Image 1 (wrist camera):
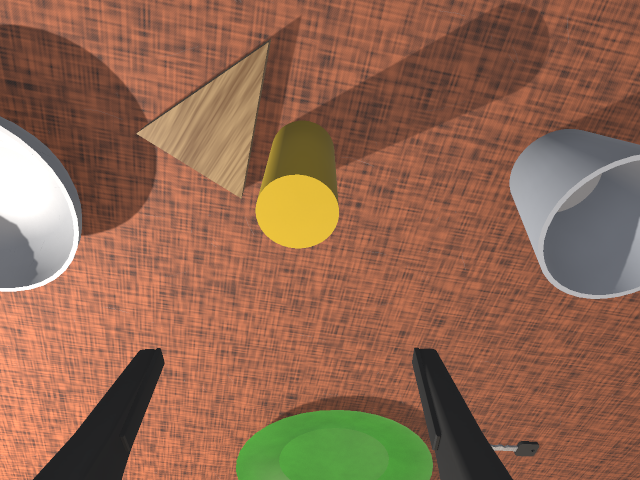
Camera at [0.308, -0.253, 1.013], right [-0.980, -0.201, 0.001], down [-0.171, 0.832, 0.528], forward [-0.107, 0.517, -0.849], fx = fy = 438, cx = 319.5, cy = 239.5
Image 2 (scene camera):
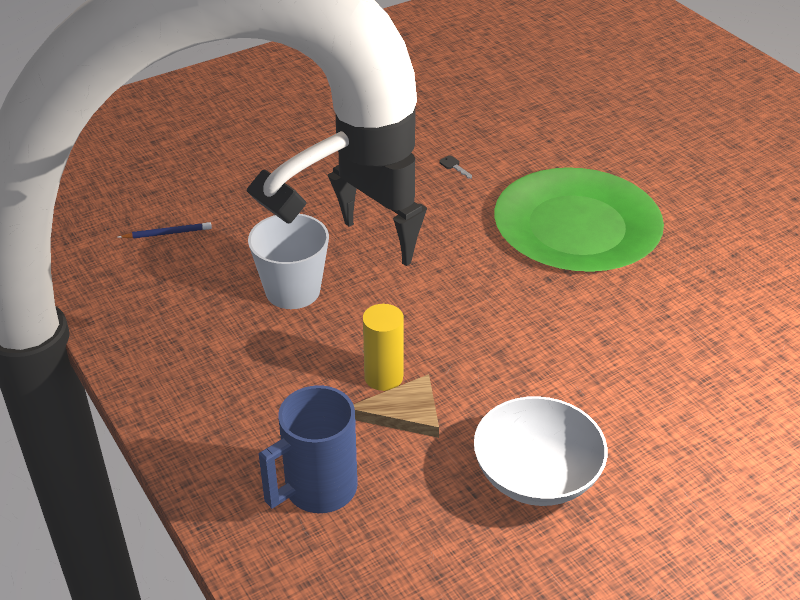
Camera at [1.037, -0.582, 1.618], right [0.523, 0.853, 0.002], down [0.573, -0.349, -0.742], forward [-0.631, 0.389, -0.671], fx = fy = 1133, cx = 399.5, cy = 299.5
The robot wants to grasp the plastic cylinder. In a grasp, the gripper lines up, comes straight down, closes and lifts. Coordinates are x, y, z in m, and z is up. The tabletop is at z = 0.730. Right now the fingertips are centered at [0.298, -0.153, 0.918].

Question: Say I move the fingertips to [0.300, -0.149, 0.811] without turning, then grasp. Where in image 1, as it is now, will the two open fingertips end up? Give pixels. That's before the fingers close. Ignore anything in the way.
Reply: [221, 203] and [368, 203]

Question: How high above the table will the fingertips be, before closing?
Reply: 0.081 m

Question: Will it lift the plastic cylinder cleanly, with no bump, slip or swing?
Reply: Yes.

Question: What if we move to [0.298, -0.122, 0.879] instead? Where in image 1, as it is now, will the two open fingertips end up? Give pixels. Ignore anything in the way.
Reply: [190, 334] and [373, 334]

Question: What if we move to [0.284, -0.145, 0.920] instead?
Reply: [203, 382] and [446, 381]
